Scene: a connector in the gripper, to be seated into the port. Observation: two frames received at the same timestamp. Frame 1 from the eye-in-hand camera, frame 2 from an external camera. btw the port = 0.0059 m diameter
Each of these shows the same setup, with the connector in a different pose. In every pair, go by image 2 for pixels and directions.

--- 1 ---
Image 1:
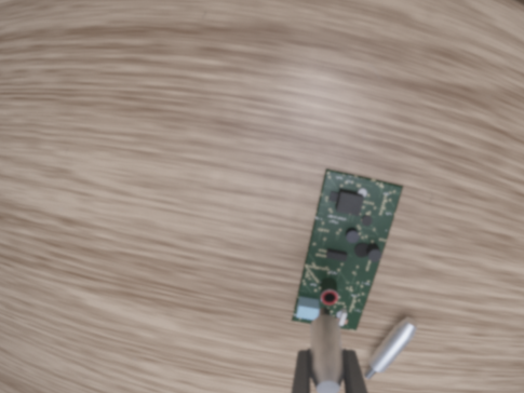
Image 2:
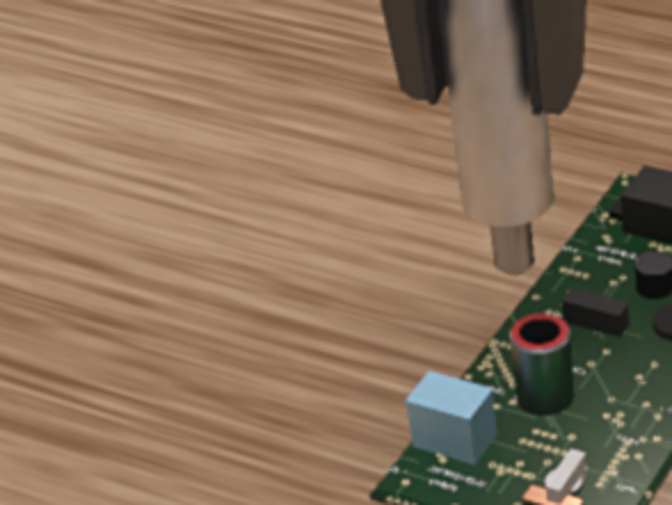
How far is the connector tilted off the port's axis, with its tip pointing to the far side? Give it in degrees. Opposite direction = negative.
0
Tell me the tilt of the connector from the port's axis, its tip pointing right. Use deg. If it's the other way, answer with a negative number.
0
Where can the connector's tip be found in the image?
(514, 266)
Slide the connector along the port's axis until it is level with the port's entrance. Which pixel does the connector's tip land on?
(520, 329)
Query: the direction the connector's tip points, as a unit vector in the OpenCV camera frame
[0.03, 0.69, 0.72]

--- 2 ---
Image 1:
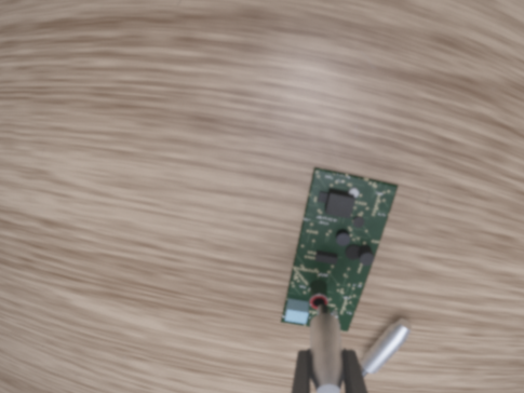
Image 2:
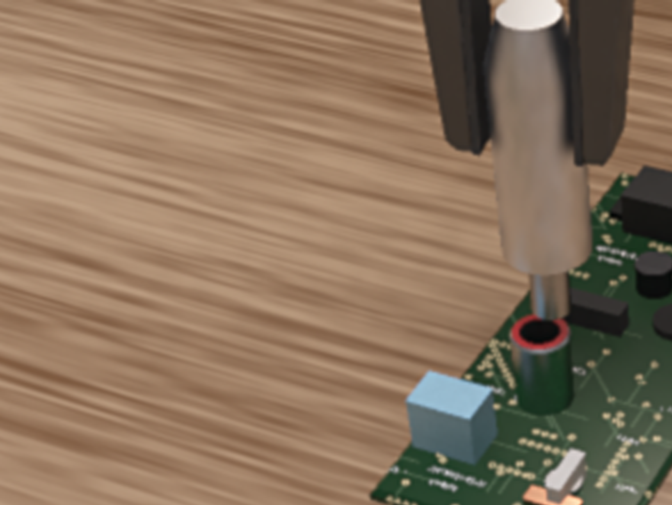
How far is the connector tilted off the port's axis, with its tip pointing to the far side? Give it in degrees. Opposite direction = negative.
0
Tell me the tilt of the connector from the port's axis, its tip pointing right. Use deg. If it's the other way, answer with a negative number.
0
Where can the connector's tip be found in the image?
(552, 311)
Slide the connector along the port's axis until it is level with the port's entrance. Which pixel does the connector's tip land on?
(553, 333)
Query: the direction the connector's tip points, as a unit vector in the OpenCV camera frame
[0.03, 0.69, 0.72]

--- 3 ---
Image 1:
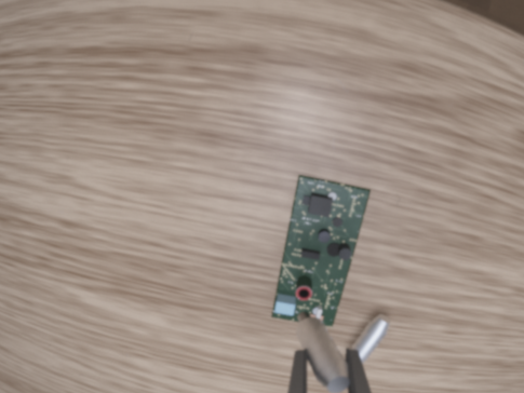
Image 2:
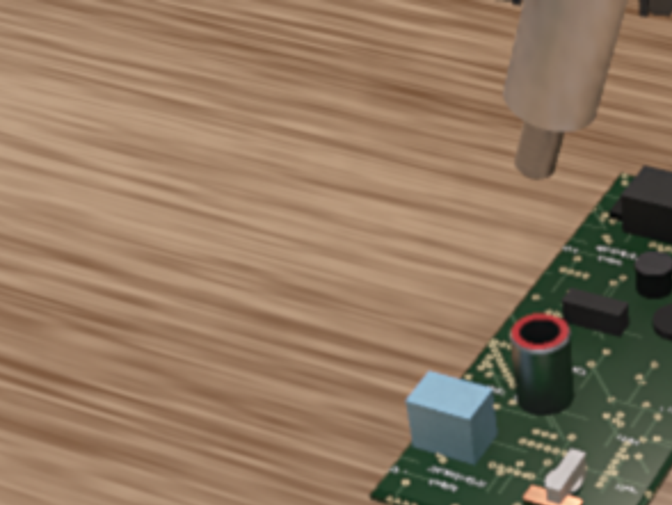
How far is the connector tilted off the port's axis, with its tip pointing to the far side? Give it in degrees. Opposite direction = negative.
4
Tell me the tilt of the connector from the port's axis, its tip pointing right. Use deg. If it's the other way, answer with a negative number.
-15
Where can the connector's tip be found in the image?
(533, 170)
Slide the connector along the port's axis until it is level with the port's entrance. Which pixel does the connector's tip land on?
(545, 318)
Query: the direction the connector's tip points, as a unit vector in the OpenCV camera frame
[-0.24, 0.64, 0.73]

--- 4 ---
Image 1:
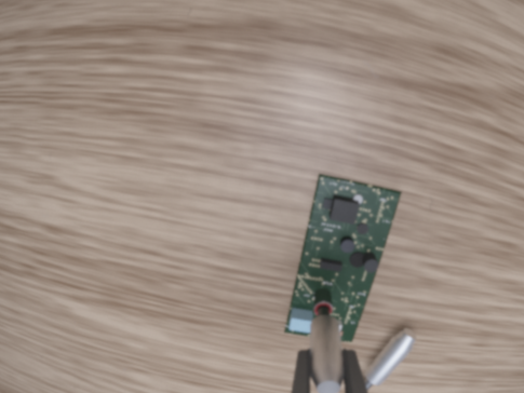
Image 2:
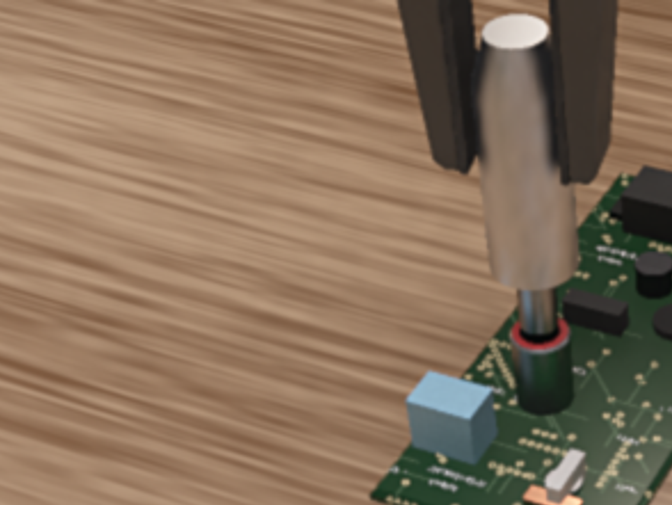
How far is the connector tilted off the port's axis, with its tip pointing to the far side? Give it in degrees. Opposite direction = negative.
0
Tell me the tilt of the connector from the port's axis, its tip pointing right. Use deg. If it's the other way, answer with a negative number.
0
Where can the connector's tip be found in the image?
(539, 326)
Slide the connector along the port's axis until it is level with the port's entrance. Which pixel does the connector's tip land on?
(540, 331)
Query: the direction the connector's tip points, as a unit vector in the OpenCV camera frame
[0.03, 0.70, 0.72]

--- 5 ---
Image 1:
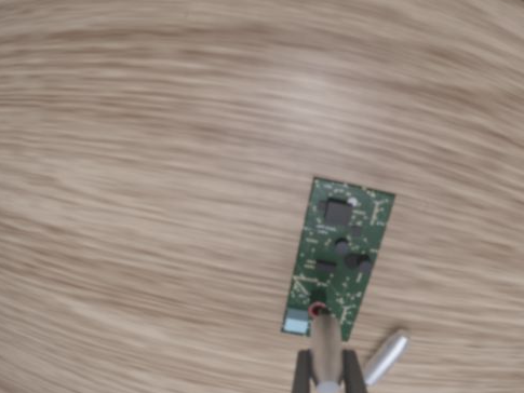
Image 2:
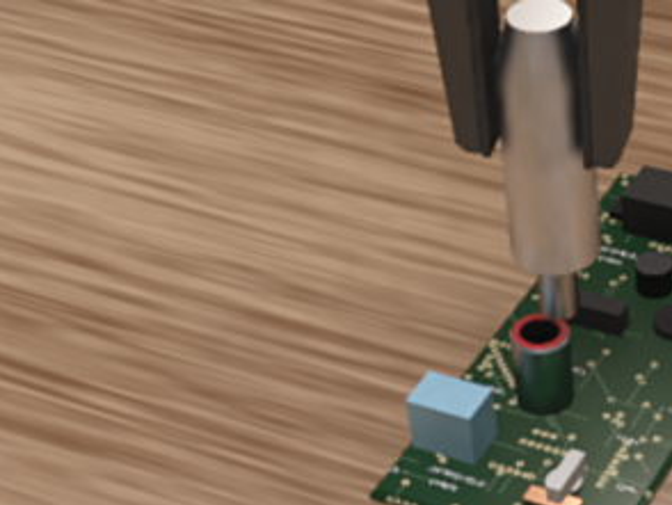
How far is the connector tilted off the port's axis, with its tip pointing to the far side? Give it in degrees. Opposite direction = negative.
0
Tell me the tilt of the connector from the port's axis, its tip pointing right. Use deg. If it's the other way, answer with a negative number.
0
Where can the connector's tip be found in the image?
(560, 311)
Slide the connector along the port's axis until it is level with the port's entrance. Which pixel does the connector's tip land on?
(561, 326)
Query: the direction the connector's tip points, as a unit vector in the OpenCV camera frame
[0.03, 0.70, 0.72]
